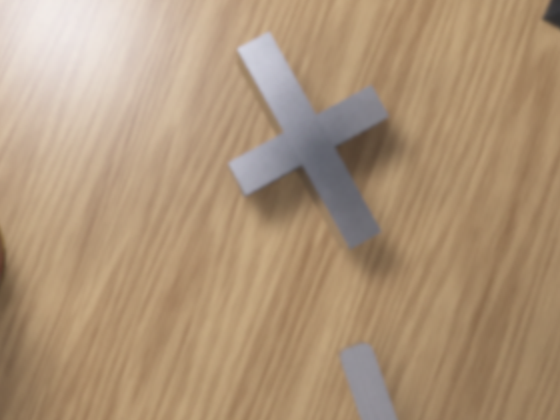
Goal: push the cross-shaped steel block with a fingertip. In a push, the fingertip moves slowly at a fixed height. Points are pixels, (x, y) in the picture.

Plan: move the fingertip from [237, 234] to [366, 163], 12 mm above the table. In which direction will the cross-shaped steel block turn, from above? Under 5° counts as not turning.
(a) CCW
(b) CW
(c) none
a
